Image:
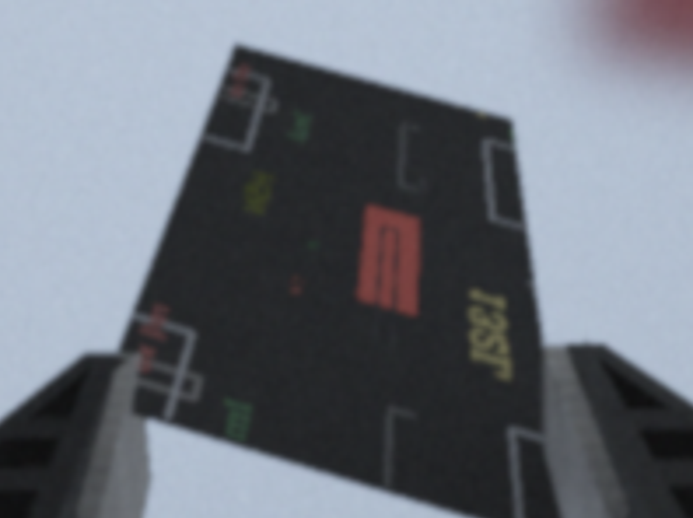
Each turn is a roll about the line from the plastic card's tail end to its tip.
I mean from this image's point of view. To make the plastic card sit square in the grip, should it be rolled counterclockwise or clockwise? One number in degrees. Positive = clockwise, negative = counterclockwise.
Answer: -16
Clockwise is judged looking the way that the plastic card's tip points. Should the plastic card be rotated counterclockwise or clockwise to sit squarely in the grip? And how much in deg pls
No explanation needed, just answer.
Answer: counterclockwise, 16°
